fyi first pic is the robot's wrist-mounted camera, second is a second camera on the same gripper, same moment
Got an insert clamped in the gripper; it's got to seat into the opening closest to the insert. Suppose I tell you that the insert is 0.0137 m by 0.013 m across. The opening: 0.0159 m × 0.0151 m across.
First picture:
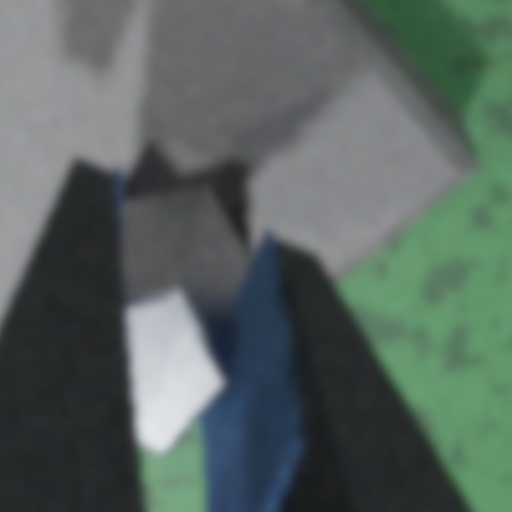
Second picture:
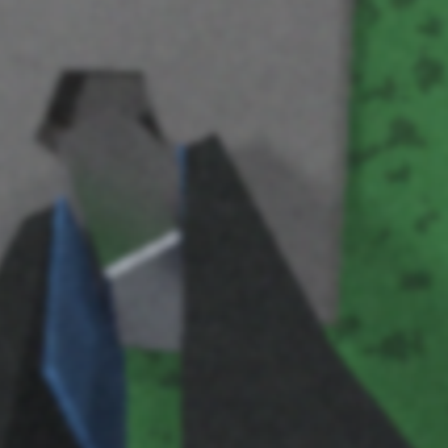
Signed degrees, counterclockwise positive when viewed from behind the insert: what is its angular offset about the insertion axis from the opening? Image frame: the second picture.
+27.5

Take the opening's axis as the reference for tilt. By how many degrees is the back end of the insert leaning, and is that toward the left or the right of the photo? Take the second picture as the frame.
8.7°, toward the right.

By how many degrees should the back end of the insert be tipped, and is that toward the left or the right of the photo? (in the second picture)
8.7°, toward the left.

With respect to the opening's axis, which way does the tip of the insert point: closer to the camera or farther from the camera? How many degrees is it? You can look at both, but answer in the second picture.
1.4 deg closer
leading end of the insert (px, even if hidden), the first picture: (179, 250)
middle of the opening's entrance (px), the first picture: (182, 215)
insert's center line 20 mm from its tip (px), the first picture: (159, 320)
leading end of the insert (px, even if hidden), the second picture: (107, 158)
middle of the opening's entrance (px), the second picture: (100, 125)
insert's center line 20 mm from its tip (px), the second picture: (141, 240)
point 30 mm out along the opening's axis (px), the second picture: (108, 242)
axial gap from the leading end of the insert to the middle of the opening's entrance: 9 mm
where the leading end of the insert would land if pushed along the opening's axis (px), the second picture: (104, 125)
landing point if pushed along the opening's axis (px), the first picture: (179, 211)

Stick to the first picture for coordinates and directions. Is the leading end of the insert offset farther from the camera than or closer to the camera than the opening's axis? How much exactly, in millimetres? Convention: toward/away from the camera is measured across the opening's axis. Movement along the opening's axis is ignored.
0 mm
